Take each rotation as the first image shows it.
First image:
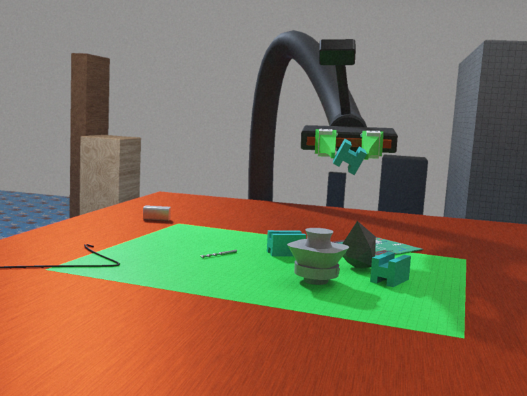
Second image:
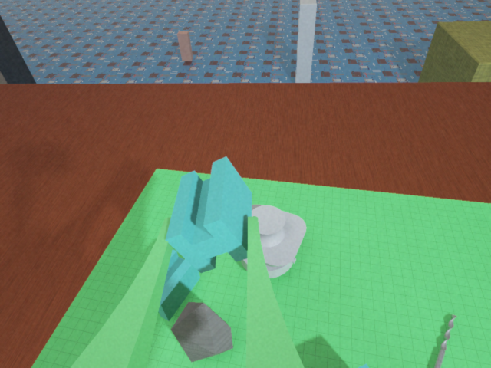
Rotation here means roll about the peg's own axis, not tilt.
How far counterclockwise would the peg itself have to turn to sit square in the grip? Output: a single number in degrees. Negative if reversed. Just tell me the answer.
26.6
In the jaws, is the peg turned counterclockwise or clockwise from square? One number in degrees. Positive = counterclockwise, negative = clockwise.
-26.6
